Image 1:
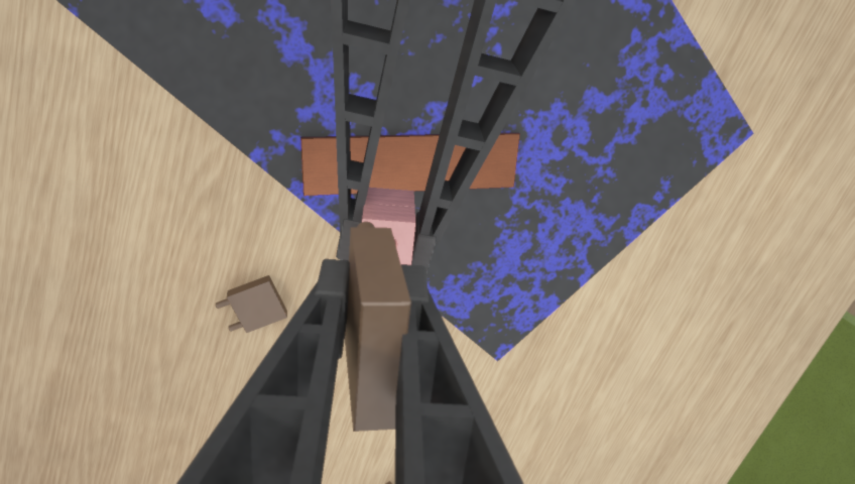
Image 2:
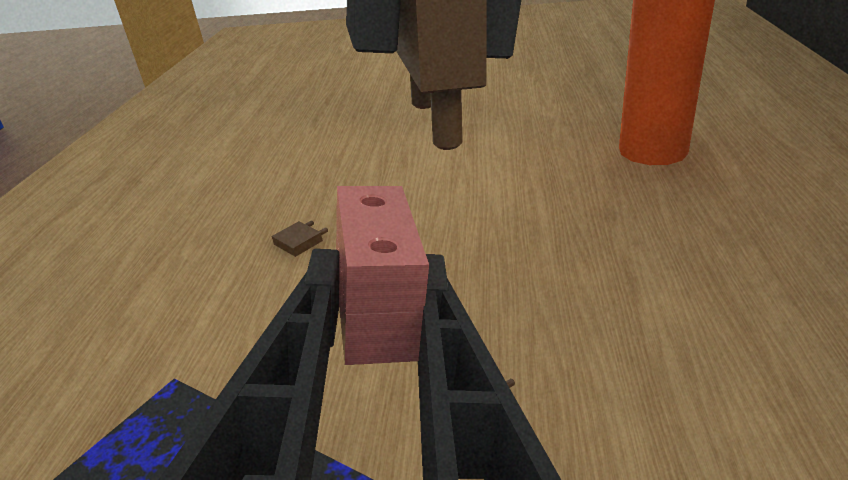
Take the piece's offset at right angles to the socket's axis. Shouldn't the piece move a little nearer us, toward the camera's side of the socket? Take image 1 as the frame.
No
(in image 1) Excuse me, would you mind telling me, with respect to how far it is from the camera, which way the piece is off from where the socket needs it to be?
Too near the camera
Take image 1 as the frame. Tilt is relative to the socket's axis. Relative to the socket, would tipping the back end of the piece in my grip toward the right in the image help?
No
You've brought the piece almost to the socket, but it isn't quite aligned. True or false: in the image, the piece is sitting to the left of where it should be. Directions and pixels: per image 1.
True
